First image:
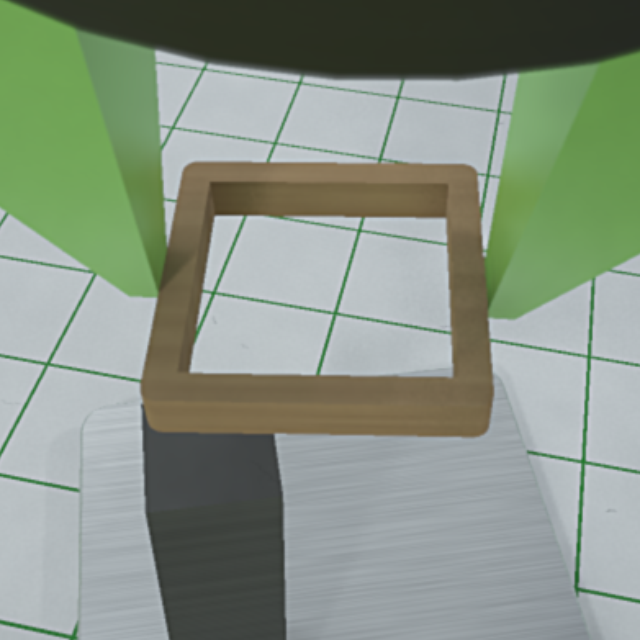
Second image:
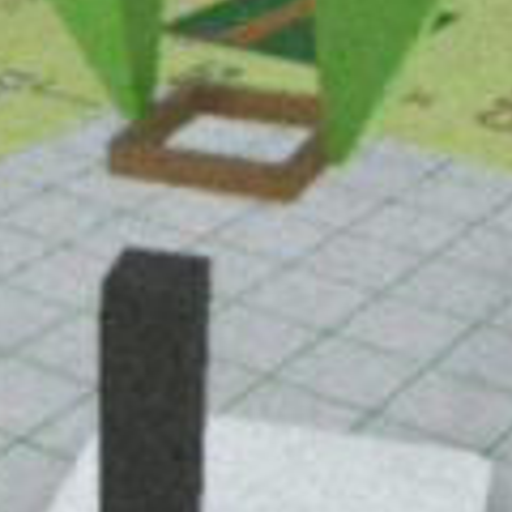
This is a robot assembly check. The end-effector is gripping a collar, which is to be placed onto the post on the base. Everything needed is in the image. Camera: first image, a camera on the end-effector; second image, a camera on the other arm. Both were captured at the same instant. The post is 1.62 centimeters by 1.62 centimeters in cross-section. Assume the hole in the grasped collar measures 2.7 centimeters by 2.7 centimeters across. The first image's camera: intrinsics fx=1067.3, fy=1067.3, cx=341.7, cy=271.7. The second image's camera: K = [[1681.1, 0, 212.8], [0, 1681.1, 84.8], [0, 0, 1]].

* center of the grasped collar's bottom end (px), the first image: (324, 305)
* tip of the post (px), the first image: (209, 448)
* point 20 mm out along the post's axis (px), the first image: (198, 340)
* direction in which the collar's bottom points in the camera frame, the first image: [0.02, 0.67, 0.74]
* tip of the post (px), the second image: (156, 269)
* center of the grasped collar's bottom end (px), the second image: (237, 152)
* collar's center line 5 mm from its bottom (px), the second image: (236, 124)
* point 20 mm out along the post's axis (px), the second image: (159, 164)
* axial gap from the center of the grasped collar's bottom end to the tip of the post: 24.1 mm
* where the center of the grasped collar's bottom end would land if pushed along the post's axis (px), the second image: (232, 280)
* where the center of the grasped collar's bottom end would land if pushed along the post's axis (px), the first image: (321, 438)
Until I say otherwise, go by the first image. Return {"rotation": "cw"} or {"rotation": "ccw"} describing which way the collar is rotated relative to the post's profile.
{"rotation": "cw"}
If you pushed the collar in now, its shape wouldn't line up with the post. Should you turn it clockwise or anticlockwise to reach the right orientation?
Turn it anticlockwise.
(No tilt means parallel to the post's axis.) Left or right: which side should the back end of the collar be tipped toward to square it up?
Right
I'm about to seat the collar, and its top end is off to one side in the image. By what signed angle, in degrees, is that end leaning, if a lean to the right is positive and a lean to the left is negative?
-3°
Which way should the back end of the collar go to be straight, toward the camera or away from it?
Away from the camera, by 3°.
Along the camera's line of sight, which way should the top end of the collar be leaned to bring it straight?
Away from the camera
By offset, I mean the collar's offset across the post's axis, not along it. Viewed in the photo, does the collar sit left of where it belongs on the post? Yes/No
No
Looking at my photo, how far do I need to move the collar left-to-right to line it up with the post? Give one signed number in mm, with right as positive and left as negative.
-13.9 mm
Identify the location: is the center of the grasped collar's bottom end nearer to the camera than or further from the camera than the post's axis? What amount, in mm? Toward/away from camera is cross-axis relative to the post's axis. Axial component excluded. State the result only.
0.7 mm further
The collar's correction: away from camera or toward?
Toward the camera.
